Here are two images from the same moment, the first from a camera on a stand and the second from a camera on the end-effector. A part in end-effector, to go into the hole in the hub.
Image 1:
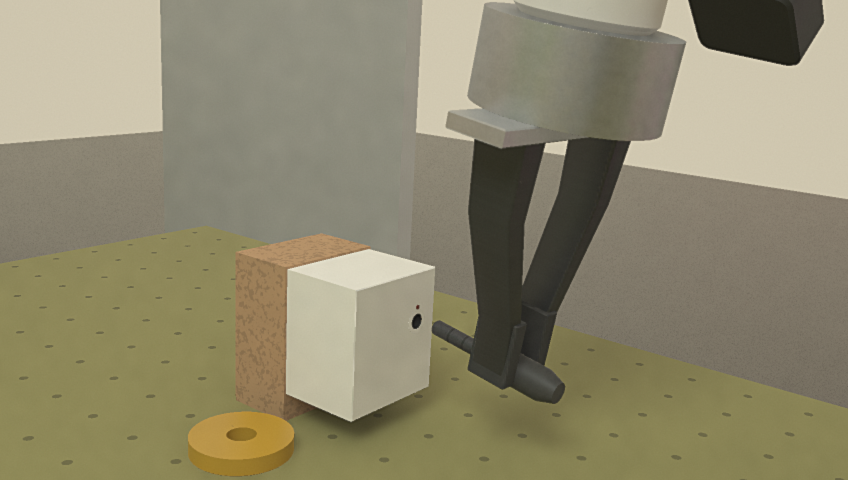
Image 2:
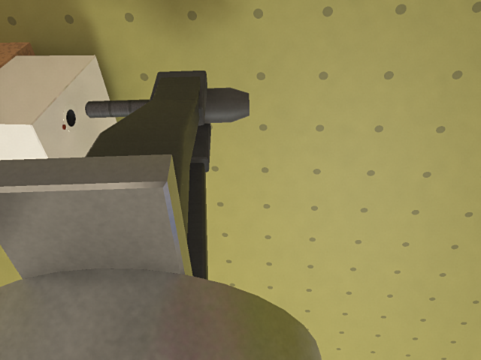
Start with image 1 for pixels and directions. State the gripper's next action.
Swing the part's back end 9° toward the top of the picture, pivoting on its leading end. Shift the part 3 mm nearer to the camera. Then guide it straight in.
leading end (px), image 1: (435, 326)
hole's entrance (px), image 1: (416, 321)
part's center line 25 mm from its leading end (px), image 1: (482, 351)
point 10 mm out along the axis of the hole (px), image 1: (435, 327)
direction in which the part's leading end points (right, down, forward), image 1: [-0.73, -0.35, 0.59]
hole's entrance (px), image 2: (71, 118)
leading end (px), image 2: (87, 109)
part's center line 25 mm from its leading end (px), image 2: (152, 107)
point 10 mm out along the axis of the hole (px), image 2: (95, 118)
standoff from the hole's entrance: 7 mm
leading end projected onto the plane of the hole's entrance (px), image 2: (69, 109)
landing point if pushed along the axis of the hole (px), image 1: (421, 322)
